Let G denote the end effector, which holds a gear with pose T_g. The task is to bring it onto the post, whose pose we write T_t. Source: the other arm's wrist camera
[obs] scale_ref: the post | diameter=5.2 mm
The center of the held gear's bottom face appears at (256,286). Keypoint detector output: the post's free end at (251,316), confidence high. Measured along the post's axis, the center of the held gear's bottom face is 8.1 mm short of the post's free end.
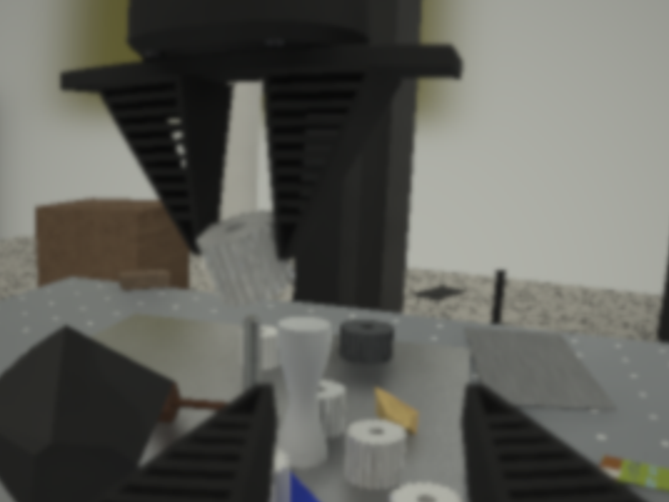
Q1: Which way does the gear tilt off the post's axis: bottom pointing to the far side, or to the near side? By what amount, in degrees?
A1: Far side, 12°

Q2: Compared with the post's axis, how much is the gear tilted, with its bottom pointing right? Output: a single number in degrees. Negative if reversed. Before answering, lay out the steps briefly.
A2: Bottom at (256,286)
10 mm back along its center line: (246,256)
If it were straight, that would be at (257,252)
The difference has a component of 11.1 px left
At about 3.49 px/mm, that's 11.1 / 3.49 = 3.2 mm
Its tail end leans asin(3.2 / 10) = 19° that way, so its bottom points right
Answer: 19
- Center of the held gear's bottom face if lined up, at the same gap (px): (252,288)
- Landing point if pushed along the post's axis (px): (256,313)
